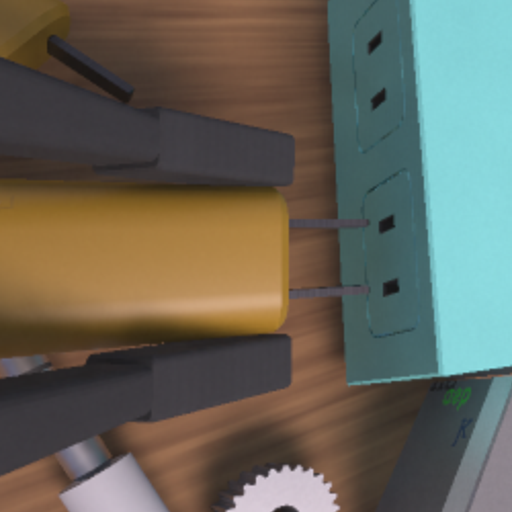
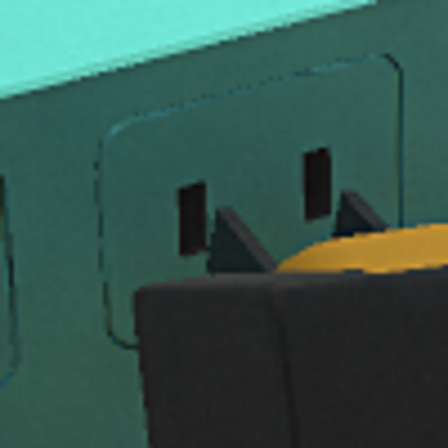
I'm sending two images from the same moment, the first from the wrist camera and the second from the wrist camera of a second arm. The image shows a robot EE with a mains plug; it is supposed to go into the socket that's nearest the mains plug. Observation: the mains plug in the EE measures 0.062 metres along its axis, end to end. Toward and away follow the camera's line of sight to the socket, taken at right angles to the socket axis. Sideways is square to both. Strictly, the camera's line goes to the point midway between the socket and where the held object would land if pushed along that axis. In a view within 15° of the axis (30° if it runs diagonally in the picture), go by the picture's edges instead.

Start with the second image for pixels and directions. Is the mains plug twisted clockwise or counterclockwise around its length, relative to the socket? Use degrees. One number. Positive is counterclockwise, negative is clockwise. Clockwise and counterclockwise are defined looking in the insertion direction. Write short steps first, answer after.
Across its tip, its midline runs from [208, 236] to [347, 216]
Matched to the socket, that would run from [208, 247] to [348, 205]
So it's rolled about 10° clockwise
Final answer: -10
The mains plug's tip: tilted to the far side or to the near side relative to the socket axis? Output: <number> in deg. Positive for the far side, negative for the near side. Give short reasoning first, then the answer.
If it were straight, the mains plug would be seen about 41° from end-on
It's seen about 44° from end-on
Its tail end leans 44 - 41 = 3° to the far side, so its tip points to the near side
Final answer: -3
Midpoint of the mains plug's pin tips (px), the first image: [364, 256]
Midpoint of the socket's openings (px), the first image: [388, 255]
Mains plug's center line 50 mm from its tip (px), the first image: [17, 267]
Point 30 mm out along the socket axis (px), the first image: [215, 259]
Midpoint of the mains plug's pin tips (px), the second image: [279, 226]
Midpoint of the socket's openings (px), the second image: [255, 202]
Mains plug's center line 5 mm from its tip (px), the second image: [304, 256]
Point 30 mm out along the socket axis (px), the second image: [418, 379]
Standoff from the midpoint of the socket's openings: 4.8 mm
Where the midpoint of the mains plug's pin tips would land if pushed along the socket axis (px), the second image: [255, 200]
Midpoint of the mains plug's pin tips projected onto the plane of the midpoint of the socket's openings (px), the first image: [388, 255]
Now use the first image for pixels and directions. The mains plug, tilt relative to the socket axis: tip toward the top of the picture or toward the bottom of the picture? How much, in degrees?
Up, 1°
